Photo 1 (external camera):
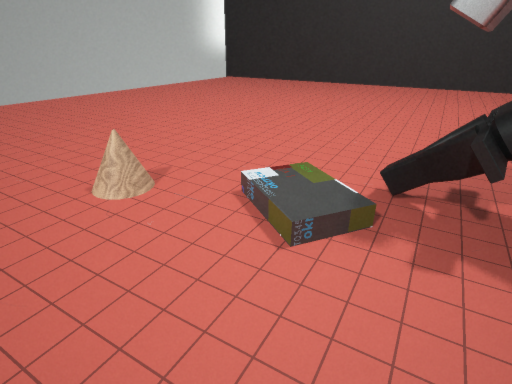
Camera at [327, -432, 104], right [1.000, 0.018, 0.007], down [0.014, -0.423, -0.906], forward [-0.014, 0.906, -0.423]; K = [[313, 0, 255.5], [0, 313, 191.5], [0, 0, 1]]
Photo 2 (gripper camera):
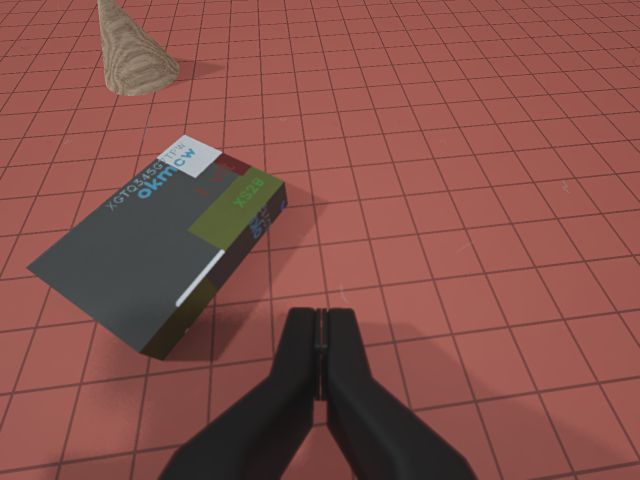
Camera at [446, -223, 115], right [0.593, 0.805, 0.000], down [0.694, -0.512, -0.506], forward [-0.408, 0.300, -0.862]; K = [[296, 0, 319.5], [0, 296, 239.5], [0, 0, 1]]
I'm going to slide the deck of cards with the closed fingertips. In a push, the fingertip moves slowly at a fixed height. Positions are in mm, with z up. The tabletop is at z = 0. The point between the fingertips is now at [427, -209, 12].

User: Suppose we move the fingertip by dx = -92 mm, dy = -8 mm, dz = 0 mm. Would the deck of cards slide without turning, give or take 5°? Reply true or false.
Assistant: false
